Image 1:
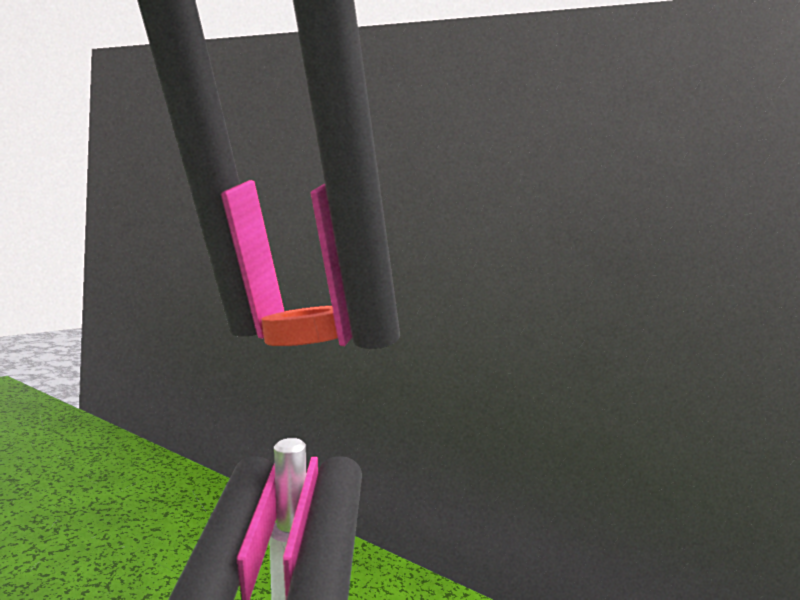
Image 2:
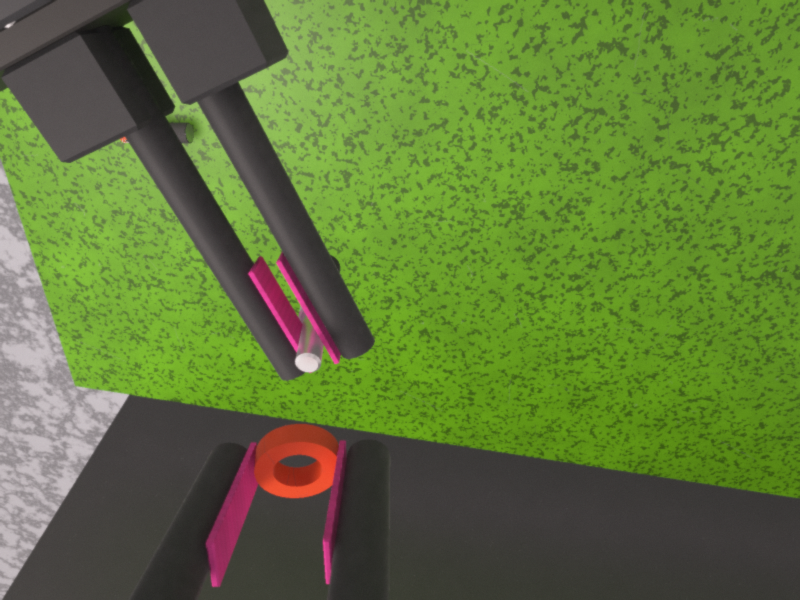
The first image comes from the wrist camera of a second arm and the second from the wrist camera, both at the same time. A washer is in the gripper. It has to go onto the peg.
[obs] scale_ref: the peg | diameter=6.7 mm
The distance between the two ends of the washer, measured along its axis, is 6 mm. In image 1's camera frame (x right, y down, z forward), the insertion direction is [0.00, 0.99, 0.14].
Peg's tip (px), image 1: (289, 442)
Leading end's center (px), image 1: (309, 337)
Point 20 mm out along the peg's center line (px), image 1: (287, 352)
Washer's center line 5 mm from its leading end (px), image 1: (306, 314)
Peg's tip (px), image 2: (307, 364)
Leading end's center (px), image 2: (298, 451)
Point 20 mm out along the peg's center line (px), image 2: (297, 423)
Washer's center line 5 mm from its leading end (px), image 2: (297, 469)
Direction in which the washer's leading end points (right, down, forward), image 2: [-0.13, -0.57, 0.81]
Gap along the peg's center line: 21.7 mm
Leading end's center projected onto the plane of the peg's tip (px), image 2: (308, 386)
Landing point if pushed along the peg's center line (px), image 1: (311, 430)

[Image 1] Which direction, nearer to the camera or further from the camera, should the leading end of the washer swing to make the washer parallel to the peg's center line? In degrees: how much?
Further, 3 deg

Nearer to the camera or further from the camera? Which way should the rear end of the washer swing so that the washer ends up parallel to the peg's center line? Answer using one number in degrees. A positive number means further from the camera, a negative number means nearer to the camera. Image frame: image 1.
-3

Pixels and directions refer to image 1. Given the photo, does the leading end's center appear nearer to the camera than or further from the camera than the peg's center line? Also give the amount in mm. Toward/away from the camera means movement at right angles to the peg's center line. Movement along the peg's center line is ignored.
Further, 6.2 mm

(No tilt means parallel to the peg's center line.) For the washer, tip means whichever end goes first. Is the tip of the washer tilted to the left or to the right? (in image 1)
The tip is tilted to the right.

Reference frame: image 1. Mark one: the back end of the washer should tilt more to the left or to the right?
right

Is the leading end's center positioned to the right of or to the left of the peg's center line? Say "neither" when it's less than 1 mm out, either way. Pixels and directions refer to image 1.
Right

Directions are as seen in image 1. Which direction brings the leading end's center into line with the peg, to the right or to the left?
Left
